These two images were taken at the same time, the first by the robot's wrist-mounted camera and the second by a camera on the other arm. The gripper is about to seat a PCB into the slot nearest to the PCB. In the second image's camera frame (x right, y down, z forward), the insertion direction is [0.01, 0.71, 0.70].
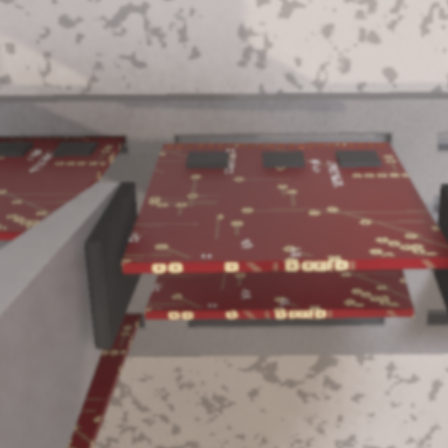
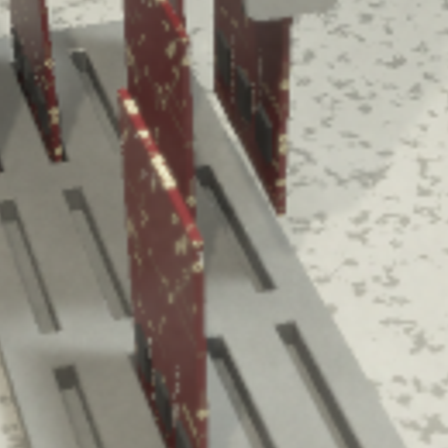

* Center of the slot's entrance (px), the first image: [282, 143]
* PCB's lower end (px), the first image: [277, 146]
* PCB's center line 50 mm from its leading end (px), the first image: [287, 235]
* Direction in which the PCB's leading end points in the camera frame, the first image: [-0.06, -0.42, 0.91]
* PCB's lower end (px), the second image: [247, 151]
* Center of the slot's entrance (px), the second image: [231, 224]
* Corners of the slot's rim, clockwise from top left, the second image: [191, 166], [208, 163], [276, 288], [257, 292]
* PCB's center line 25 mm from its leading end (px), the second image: [249, 40]
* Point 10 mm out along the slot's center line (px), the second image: [231, 183]
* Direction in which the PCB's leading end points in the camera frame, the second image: [-0.01, 0.68, 0.73]
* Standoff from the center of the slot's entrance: 16.3 mm
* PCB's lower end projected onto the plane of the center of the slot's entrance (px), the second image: [248, 219]
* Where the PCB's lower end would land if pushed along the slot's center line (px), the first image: [278, 126]

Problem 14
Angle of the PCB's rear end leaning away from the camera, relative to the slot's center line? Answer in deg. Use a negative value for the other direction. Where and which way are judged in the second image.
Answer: -3

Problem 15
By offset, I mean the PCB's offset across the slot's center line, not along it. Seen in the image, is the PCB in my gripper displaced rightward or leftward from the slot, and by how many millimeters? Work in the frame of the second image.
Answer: Rightward, 3.4 mm

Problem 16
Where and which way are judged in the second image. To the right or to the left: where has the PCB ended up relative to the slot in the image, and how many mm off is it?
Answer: To the right, 3.4 mm

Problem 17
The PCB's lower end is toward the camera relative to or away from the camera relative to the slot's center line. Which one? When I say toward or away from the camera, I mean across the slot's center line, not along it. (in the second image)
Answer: Away

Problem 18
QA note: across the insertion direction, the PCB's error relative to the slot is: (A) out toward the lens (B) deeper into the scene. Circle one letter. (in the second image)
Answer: B
